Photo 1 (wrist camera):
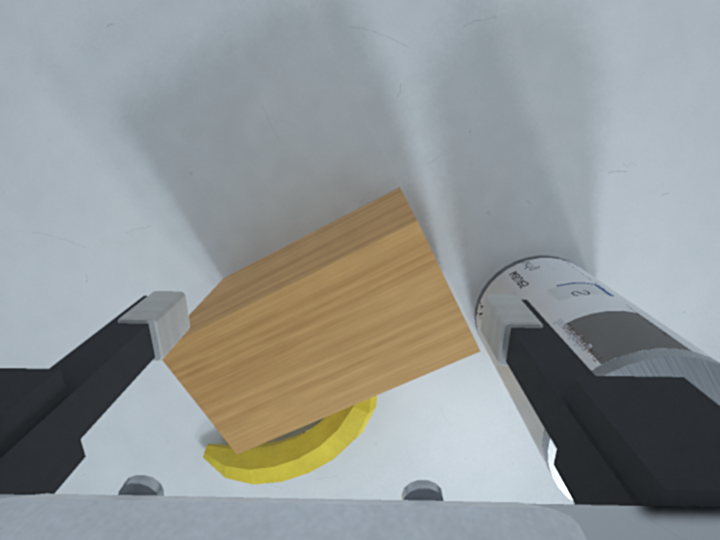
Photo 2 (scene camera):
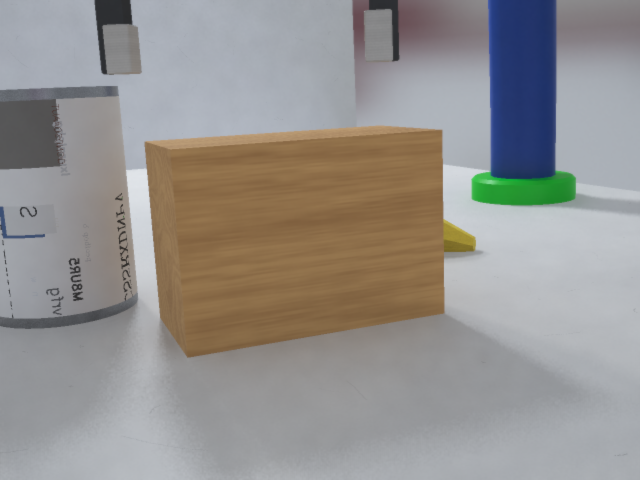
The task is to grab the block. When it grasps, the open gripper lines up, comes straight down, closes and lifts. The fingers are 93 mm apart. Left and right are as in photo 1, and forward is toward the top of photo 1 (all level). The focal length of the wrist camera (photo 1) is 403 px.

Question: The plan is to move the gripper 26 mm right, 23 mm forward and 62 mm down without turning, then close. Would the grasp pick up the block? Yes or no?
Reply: No

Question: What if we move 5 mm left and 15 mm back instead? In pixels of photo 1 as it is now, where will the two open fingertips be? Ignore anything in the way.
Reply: (180, 350) and (462, 354)

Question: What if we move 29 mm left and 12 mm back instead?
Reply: (105, 341) and (387, 344)

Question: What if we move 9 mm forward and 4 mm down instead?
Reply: (189, 280) and (481, 283)

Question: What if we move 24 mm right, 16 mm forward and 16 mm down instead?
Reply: (270, 248) and (546, 250)

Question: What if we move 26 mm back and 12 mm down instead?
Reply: (212, 360) and (465, 363)

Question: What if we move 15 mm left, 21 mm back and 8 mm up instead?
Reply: (141, 381) and (435, 385)
